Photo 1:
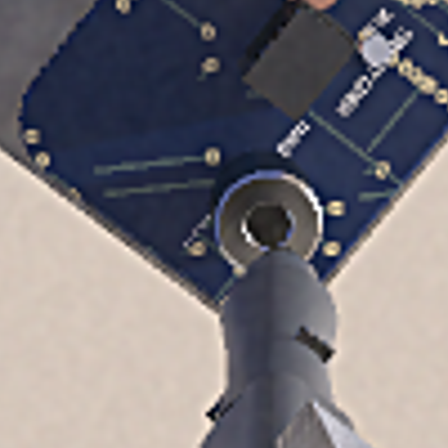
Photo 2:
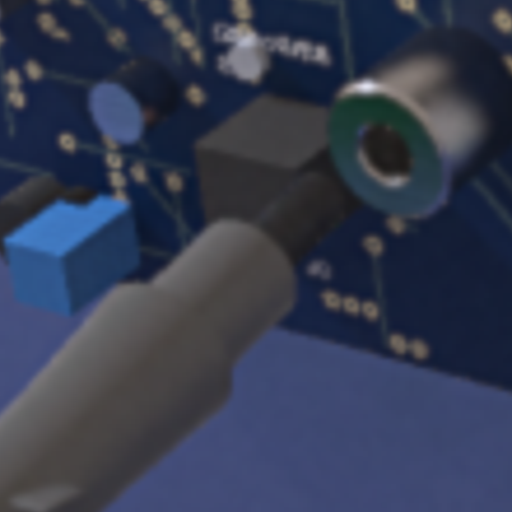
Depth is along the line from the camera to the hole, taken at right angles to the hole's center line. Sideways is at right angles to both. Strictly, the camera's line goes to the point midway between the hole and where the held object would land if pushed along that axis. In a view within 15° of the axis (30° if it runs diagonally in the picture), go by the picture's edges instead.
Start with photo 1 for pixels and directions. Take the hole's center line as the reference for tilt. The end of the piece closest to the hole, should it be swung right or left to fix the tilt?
It should be swung left.

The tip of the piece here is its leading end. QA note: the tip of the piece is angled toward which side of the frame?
Right

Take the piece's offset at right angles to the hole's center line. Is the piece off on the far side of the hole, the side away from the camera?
Yes

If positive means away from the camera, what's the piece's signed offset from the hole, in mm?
+1.7 mm
